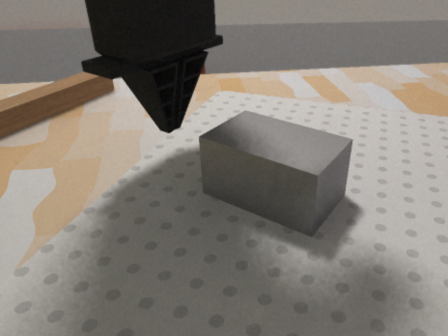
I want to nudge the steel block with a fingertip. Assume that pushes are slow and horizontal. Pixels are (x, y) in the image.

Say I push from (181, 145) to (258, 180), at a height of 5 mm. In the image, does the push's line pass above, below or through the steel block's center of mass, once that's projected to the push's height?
Through it

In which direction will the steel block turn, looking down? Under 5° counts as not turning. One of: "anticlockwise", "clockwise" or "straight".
straight
